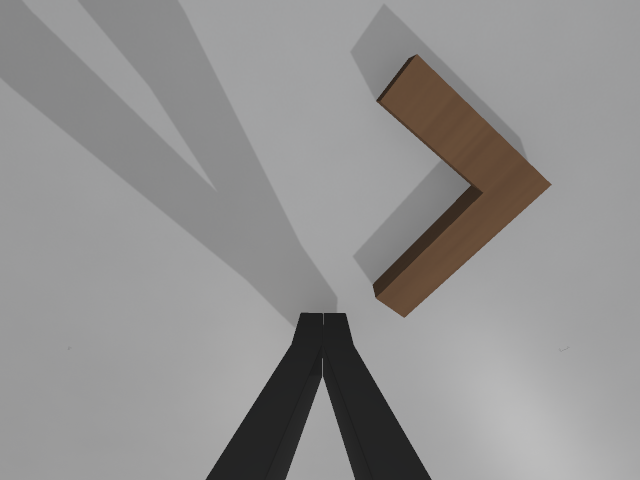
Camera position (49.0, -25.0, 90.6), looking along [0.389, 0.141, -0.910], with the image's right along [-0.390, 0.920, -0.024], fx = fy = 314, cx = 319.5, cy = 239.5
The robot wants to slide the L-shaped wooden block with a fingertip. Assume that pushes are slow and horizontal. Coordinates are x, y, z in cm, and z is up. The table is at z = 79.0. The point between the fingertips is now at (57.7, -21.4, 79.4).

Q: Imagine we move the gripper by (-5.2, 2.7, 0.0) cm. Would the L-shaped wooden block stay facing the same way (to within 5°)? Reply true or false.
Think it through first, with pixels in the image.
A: The push goes from (323, 328) to (438, 255).
In the image, it goes mostly right.
The center of mass is at (449, 199).
The push's line passes below the center of mass.
Pushing right, below the center of mass, turns it counterclockwise.
Answer: false
